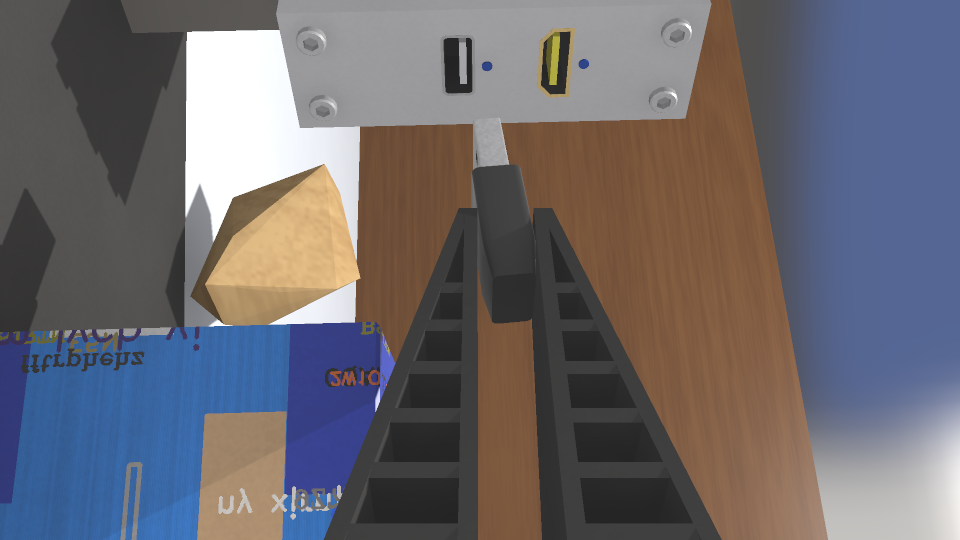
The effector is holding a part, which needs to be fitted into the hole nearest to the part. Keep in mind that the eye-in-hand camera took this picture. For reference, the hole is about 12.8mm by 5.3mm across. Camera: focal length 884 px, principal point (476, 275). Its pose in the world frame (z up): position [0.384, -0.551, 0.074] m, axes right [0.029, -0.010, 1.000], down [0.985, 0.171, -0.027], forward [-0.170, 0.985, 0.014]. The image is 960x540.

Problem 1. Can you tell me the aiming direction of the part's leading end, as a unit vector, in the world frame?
[-0.87, 0.49, -0.08]

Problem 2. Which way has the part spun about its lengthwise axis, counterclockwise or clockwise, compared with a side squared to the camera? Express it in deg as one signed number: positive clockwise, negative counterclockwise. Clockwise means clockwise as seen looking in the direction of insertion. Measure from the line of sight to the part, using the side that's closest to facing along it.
+8

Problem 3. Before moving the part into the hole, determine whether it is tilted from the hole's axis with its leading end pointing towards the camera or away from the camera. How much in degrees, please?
Towards, 1°

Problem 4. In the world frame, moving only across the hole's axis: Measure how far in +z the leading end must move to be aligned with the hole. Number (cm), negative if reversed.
-0.43

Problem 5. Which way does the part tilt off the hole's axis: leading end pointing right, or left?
Left

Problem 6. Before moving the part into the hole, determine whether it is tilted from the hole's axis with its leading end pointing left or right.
Left

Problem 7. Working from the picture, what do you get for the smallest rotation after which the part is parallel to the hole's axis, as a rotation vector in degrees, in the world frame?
[2, 4, 0]

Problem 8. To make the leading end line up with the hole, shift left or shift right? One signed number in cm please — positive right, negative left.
-0.44

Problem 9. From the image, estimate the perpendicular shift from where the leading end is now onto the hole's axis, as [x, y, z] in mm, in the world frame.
[1.3, 2.3, -4.3]

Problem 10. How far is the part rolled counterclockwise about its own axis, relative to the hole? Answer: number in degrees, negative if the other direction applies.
0

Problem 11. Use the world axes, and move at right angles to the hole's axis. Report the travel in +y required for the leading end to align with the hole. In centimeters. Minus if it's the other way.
+0.23

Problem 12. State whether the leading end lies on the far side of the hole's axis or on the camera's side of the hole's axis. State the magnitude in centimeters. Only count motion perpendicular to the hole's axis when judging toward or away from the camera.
Camera's side, 0.26 cm

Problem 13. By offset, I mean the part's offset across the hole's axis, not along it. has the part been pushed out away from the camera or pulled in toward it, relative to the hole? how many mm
pulled in toward the camera, 2.6 mm

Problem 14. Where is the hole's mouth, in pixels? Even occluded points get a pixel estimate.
(458, 66)

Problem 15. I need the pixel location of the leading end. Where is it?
(486, 144)

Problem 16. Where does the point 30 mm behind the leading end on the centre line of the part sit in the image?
(510, 282)

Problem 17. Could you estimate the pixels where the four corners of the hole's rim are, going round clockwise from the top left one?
(443, 38), (471, 37), (472, 92), (445, 93)

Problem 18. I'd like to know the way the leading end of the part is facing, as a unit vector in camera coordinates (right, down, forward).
[-0.11, -0.77, 0.63]

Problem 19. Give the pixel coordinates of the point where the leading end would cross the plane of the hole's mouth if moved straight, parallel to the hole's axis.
(481, 54)
